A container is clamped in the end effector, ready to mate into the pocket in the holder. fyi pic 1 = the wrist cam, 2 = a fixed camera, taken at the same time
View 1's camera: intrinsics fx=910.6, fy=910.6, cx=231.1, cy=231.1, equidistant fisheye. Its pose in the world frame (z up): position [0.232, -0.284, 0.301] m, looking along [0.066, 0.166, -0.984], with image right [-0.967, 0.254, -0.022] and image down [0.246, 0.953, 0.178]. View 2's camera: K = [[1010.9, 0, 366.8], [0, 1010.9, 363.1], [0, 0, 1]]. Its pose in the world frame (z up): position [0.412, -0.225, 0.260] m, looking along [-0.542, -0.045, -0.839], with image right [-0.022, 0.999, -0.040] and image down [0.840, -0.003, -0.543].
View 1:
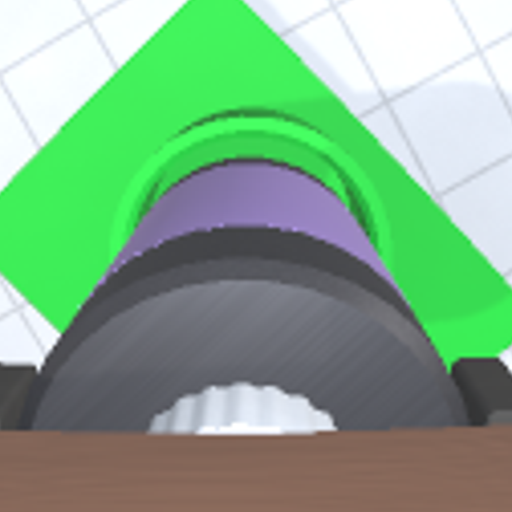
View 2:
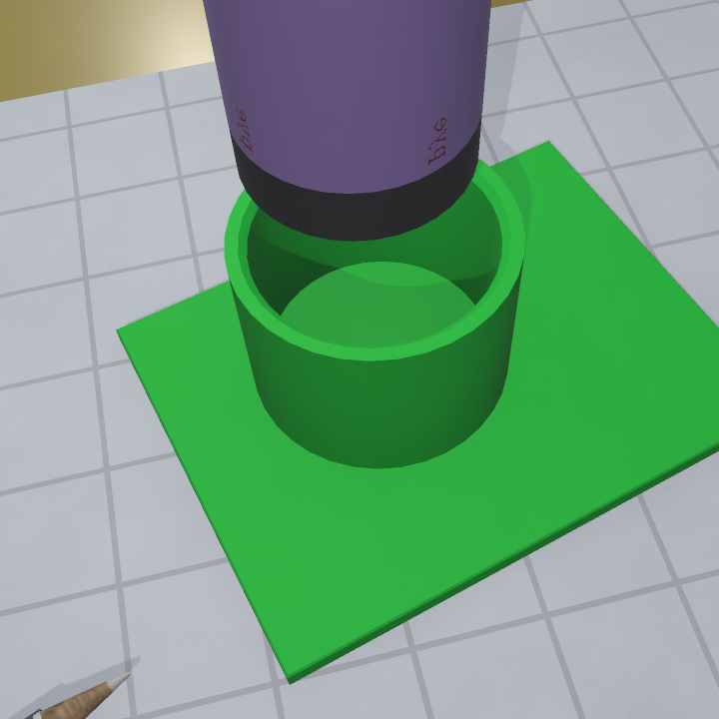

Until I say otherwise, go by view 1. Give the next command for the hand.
It's lined up and straight, so slide it straight in.
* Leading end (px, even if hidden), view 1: (249, 273)
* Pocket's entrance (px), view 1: (250, 259)
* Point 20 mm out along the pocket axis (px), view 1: (250, 276)
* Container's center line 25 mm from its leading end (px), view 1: (248, 300)
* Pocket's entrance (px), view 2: (373, 234)
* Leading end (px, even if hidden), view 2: (357, 153)
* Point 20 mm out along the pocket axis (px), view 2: (370, 180)
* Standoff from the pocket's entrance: 2.86 cm
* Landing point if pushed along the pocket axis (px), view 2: (362, 233)
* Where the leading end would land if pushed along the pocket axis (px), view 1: (249, 249)
